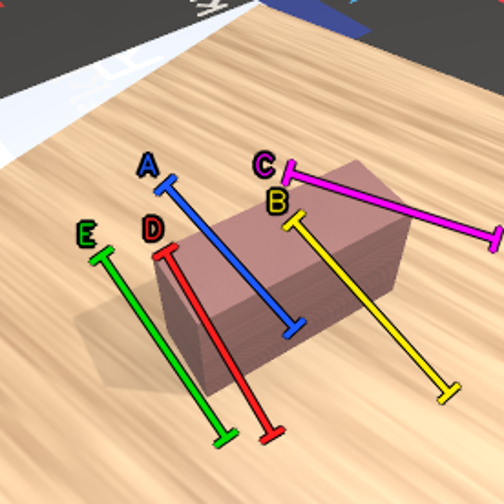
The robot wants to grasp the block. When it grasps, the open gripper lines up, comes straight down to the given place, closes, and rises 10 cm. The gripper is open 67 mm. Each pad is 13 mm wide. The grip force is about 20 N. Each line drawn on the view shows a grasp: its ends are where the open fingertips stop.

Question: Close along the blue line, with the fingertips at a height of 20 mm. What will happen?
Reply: It's held firmly, and lifts cleanly.
